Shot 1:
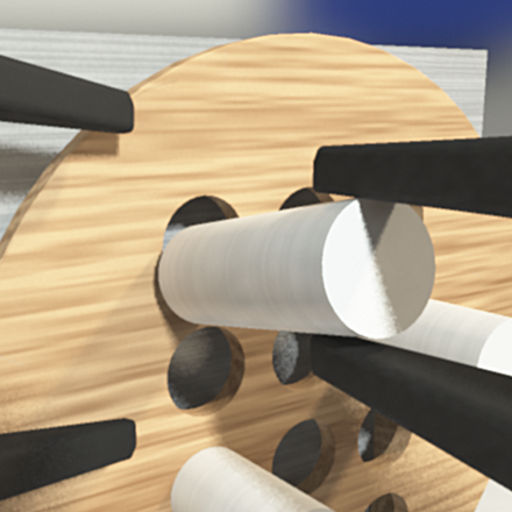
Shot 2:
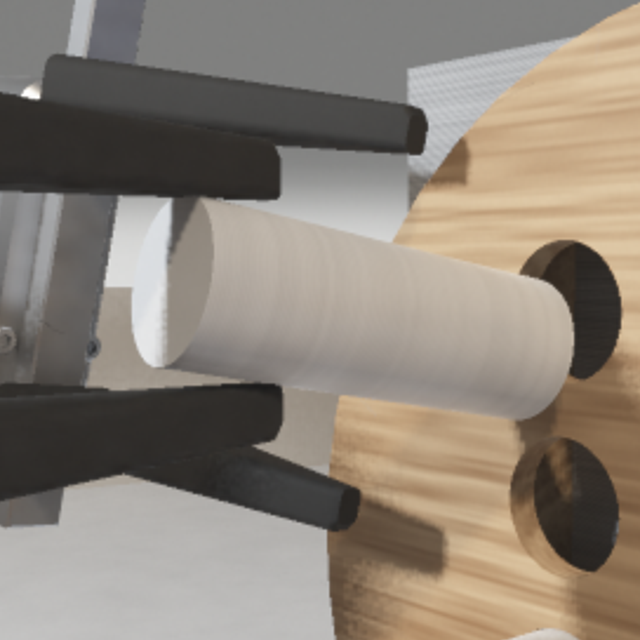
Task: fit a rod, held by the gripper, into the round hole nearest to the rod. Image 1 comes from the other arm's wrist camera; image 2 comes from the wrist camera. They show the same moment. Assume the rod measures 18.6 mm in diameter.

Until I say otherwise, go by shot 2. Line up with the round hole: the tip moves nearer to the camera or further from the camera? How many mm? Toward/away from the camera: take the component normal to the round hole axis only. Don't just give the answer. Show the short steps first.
Shot 2: tip at (521, 349), round hole at (563, 311)
Shot 1: tip at (204, 274), round hole at (204, 244)
Let g be the gap along the axis, d the offset away from shot 2's camera, and s the offset downward in shot 2
s ≈ 4.6 mm
In shot 2 it looks 5.6 mm out along the axis: 0.65 g + 0.76 d - 0.02 s = 5.6
In shot 1 it looks 1.1 mm out along the axis: 0.56 g - 0.77 d + 0.3 s = 1.1
Solving: g = 4.5 mm, d = 3.6 mm
Answer: Nearer, 3.6 mm
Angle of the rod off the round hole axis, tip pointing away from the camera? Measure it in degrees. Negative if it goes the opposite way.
-4
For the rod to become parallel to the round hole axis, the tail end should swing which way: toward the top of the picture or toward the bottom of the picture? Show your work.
Tip at (521, 349)
50 mm back along its center line: (174, 280)
If it were straight, that would be at (189, 372)
The difference has a component of 93.2 px toward the top of the picture
At about 9.67 px/mm, that's 93.2 / 9.67 = 9.6 mm
Its tail end leans asin(9.6 / 50) = 11° that way, so its tip points toward the bottom of the picture
Answer: Down
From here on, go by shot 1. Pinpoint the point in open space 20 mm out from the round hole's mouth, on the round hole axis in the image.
(268, 258)
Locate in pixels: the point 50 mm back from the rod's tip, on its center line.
(379, 266)
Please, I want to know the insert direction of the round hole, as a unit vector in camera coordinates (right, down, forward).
[-0.55, -0.20, 0.82]
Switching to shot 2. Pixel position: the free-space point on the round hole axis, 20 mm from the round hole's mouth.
(453, 316)
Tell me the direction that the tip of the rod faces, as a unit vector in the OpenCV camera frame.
[0.80, 0.15, 0.59]
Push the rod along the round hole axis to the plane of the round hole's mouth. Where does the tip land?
(544, 347)
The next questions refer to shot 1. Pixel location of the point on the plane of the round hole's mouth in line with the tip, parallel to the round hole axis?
(191, 270)
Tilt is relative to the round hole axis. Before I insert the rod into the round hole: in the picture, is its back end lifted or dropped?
Lifted
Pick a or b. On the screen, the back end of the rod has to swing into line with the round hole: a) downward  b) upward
a
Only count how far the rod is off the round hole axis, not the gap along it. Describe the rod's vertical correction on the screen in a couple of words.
Move it up
